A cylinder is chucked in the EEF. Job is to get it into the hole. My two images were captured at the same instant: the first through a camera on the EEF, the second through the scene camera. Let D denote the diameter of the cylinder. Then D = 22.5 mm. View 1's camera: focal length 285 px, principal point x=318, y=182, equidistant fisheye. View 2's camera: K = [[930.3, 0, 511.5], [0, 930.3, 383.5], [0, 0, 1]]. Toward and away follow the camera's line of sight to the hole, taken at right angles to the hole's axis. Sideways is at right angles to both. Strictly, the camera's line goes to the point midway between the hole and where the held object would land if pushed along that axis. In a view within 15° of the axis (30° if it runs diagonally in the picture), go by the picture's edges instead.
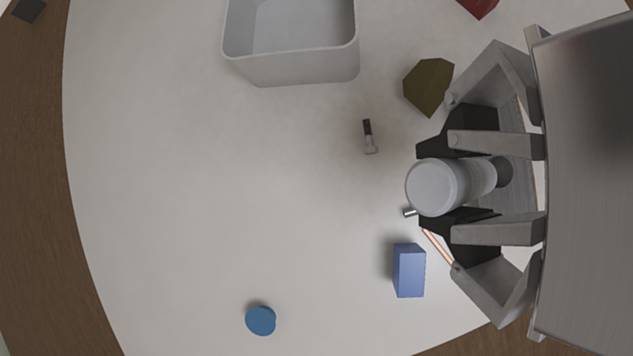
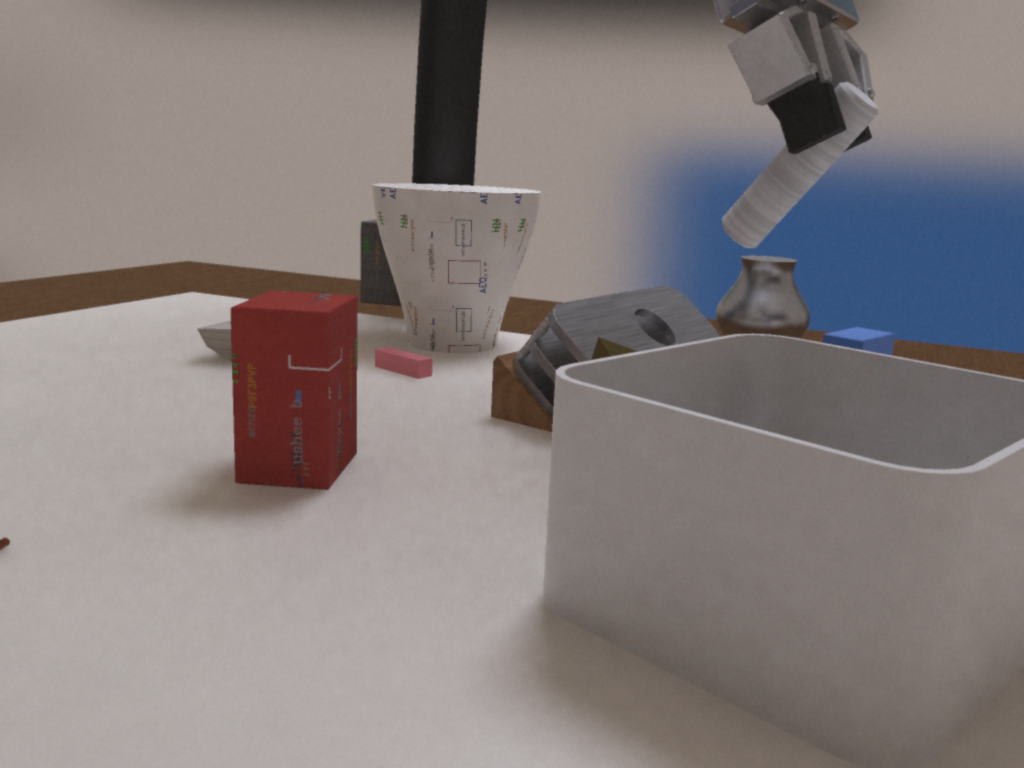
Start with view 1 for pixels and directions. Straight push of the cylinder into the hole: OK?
Yes. It's lined up and straight, so slide it straight in.
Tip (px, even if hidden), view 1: x=481, y=176
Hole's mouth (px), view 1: x=498, y=172
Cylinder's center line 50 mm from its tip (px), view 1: x=457, y=181
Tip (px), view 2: x=736, y=235
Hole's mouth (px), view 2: x=655, y=327
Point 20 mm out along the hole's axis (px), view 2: x=678, y=301
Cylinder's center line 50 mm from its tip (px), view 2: x=806, y=157
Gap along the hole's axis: 67.2 mm
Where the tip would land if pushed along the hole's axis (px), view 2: x=655, y=326
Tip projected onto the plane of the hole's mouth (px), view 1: x=498, y=172

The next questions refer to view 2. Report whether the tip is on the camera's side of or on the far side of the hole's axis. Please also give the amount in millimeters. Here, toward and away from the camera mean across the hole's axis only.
Far side, 0.7 mm
